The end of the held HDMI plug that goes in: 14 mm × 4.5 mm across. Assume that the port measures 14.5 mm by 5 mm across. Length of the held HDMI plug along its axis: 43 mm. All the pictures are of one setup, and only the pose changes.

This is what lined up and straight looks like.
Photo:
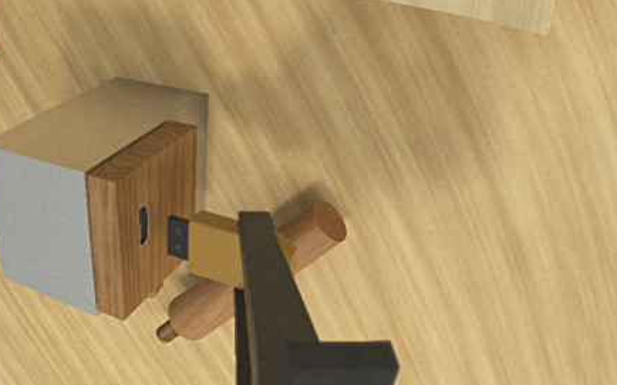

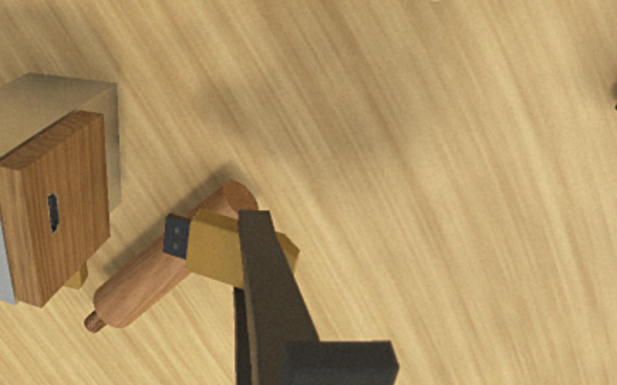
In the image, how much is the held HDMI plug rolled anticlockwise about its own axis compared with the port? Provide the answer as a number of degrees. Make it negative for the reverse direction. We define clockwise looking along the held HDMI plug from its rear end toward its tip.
0
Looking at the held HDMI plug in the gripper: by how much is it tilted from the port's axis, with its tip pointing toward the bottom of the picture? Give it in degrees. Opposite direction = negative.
-4
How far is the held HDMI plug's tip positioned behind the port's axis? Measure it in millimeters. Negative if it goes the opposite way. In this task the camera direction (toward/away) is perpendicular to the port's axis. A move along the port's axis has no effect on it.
4
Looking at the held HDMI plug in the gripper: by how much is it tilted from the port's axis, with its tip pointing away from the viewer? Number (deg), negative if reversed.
-3
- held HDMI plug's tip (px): (166, 231)

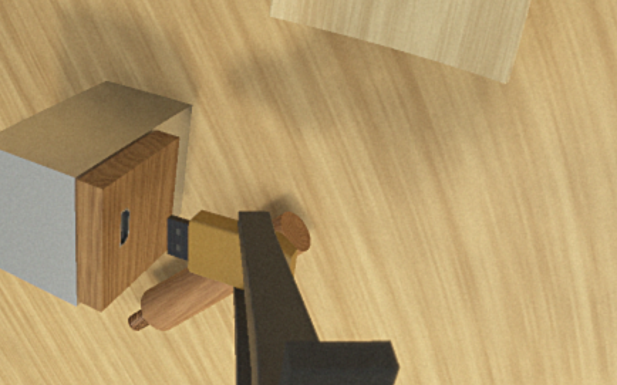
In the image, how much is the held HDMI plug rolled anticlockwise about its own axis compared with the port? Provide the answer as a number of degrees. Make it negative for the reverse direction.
1
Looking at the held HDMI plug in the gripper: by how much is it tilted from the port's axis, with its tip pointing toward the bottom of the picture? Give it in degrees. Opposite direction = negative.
4
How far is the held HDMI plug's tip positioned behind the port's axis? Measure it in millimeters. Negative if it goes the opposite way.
-16
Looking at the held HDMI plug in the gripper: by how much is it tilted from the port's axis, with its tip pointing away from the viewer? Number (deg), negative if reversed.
3
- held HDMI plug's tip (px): (170, 233)
